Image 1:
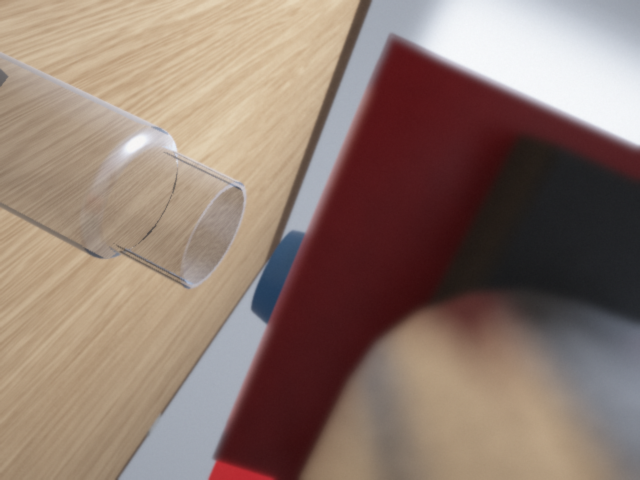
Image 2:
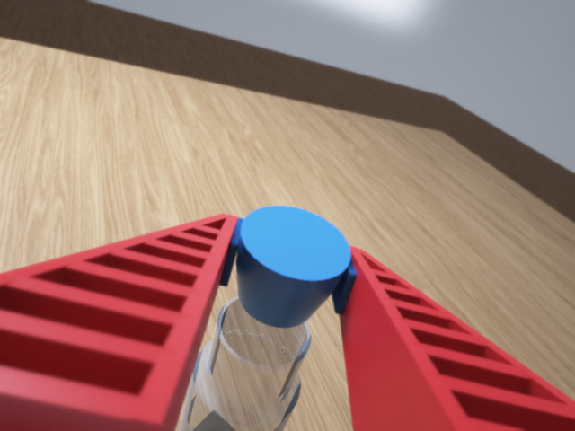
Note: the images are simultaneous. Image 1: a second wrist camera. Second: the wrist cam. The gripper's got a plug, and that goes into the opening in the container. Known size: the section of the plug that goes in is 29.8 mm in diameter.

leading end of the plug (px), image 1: (274, 271)
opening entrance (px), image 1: (215, 235)
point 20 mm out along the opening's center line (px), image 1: (278, 267)
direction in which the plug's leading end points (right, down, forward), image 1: [-0.89, -0.43, 0.14]
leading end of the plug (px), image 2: (276, 296)
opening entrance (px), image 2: (265, 327)
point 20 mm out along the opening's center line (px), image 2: (279, 287)
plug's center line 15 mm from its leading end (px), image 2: (289, 260)
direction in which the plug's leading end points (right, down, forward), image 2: [-0.26, 0.79, 0.56]
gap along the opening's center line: 21 mm
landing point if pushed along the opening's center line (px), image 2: (261, 338)
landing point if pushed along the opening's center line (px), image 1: (208, 237)

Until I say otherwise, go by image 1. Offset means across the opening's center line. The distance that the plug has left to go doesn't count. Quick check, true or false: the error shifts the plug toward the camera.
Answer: True

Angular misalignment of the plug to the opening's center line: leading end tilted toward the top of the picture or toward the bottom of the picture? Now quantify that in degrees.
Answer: 0°
